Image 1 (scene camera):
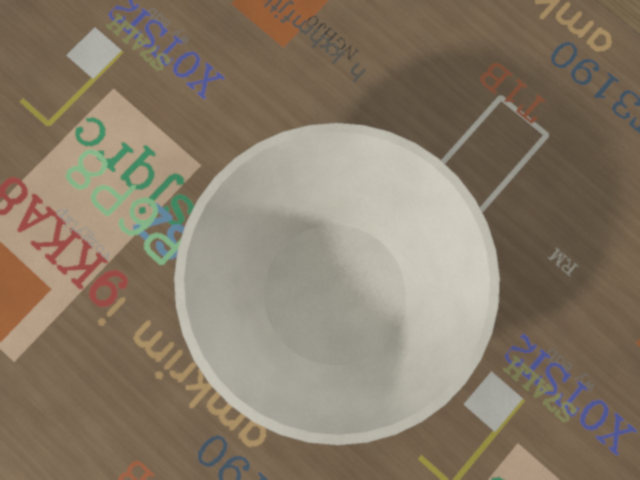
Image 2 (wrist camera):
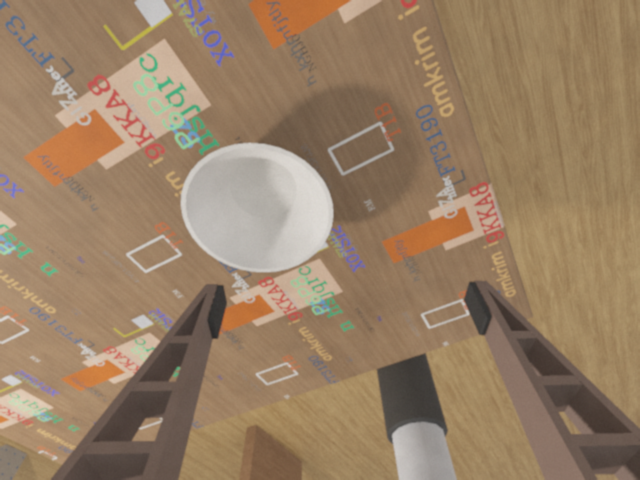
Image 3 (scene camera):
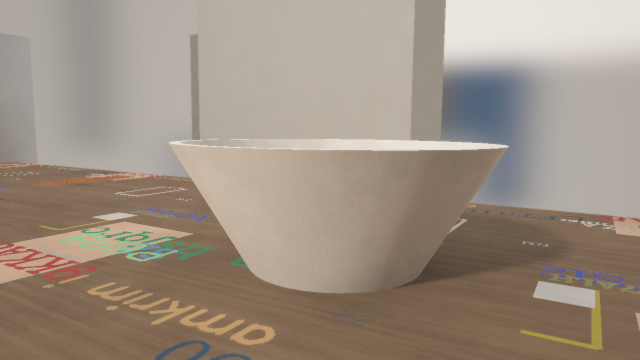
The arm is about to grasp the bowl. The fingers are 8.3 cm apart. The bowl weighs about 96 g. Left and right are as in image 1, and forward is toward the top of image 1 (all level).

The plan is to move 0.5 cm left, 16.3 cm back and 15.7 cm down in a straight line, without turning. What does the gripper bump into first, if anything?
Nothing
